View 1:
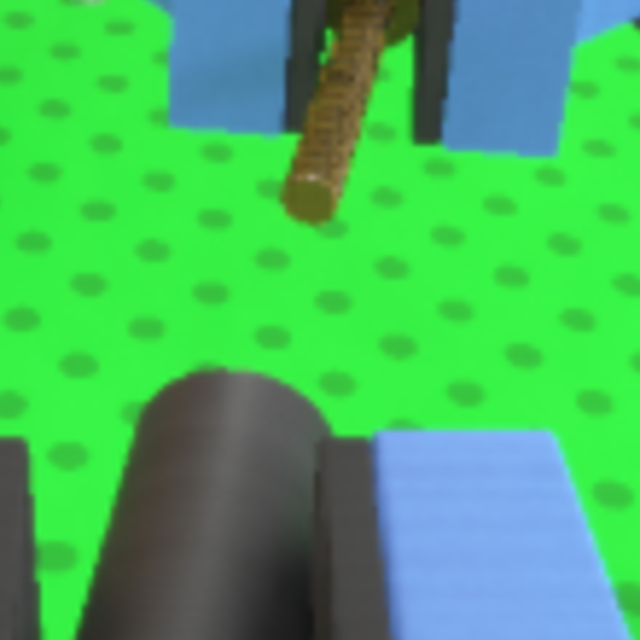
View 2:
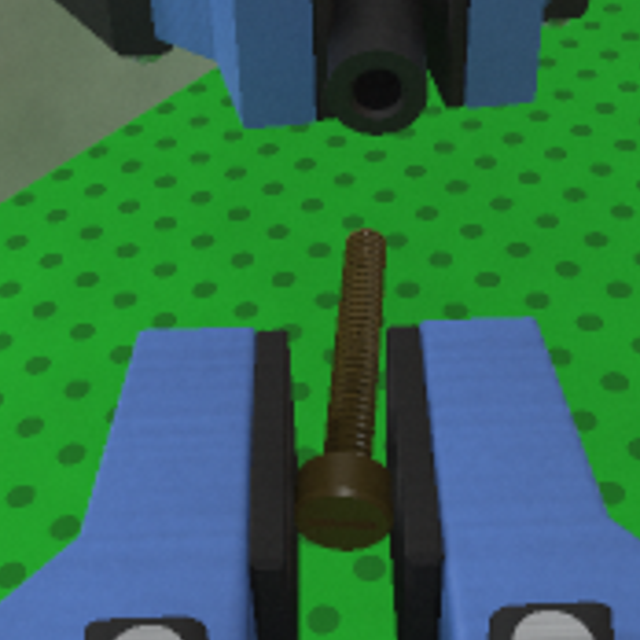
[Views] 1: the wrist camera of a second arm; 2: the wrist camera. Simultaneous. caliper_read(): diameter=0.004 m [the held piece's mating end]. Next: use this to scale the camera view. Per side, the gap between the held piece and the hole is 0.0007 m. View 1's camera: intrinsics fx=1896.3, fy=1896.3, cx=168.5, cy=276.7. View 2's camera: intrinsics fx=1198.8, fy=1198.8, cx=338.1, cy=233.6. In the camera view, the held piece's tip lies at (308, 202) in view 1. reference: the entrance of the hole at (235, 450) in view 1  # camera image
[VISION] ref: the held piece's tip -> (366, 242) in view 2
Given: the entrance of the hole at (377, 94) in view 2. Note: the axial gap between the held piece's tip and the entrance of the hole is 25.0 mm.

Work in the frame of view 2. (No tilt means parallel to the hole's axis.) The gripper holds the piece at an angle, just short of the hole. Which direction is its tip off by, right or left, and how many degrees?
Right, 3 degrees
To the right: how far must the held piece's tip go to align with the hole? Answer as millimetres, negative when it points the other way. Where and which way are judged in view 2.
1
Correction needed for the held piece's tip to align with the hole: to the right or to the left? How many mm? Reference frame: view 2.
1 mm right
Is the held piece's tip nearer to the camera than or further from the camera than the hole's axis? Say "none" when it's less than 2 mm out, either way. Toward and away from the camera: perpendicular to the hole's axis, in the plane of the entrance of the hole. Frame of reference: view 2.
none
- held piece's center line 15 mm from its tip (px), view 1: (344, 90)
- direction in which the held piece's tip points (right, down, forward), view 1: [-0.23, 0.56, -0.79]
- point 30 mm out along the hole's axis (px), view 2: (380, 280)
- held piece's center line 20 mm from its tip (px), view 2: (352, 404)
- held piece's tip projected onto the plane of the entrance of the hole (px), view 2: (365, 92)
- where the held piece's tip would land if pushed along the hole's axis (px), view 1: (258, 449)
